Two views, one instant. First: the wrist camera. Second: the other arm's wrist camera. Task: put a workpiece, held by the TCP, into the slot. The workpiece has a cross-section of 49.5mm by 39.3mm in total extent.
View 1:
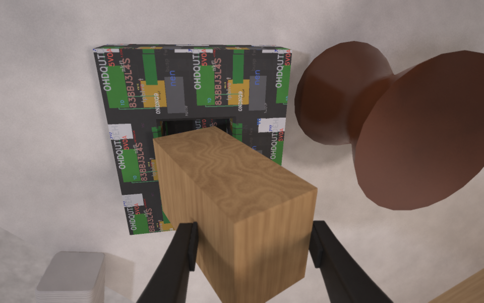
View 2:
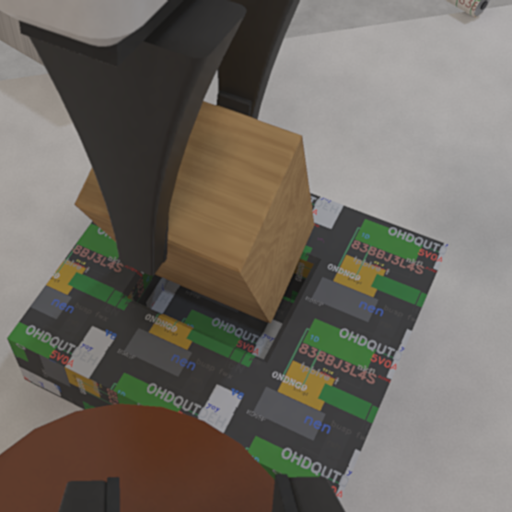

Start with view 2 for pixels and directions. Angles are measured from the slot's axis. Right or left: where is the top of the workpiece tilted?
left
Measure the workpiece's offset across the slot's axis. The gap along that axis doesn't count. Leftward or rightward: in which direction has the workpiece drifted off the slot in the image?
Rightward
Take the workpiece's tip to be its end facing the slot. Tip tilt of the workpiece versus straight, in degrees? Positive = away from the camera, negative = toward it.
+21.5°
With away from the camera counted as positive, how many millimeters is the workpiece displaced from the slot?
6.8 mm
